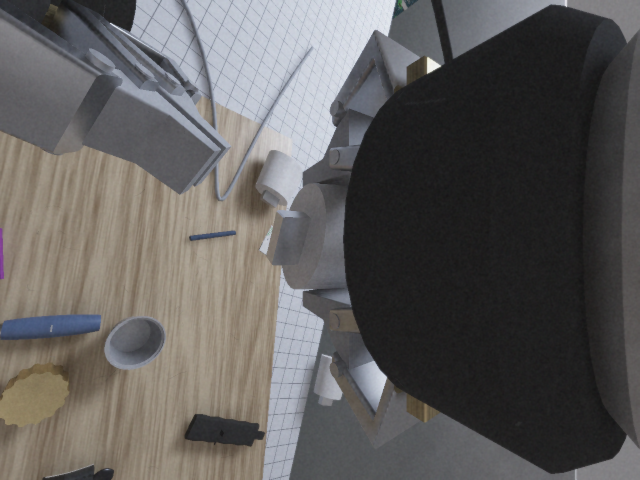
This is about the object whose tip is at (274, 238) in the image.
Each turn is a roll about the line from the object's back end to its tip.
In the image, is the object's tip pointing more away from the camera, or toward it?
Toward
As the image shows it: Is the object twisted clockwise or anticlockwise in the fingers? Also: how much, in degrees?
Clockwise, 28 degrees
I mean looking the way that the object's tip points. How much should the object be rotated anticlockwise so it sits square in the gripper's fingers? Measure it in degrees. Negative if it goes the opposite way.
-28
